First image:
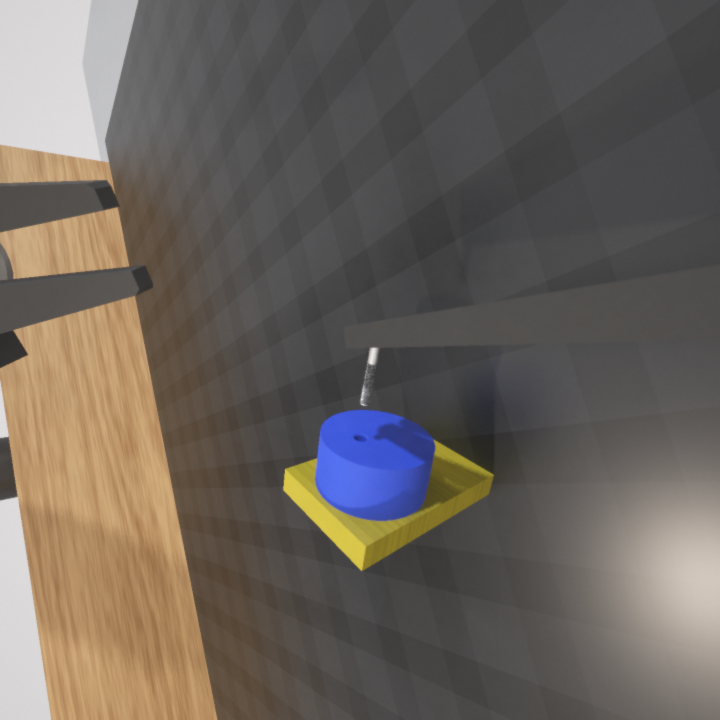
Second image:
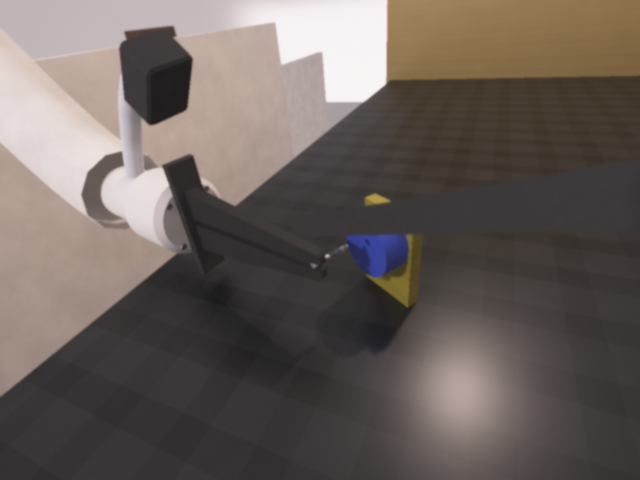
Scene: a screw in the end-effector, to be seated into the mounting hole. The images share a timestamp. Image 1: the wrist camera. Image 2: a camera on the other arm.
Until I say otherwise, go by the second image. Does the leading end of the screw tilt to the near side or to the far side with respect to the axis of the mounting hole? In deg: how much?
near side, 2°
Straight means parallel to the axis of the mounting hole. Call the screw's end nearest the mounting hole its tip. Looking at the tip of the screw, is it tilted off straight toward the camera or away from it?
Toward
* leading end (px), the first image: (364, 403)
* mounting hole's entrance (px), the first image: (360, 437)
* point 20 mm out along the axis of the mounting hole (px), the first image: (368, 382)
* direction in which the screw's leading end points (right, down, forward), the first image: [-0.17, 0.95, 0.27]
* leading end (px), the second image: (346, 246)
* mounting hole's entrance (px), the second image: (367, 243)
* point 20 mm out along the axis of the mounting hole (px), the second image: (341, 255)
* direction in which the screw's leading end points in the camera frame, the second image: [0.82, -0.42, 0.39]
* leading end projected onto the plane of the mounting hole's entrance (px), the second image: (364, 238)
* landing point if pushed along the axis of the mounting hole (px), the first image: (358, 442)
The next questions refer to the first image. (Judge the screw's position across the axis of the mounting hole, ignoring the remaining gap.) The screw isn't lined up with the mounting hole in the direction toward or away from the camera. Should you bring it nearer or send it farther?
Farther
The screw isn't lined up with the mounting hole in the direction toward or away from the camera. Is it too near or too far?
Too near
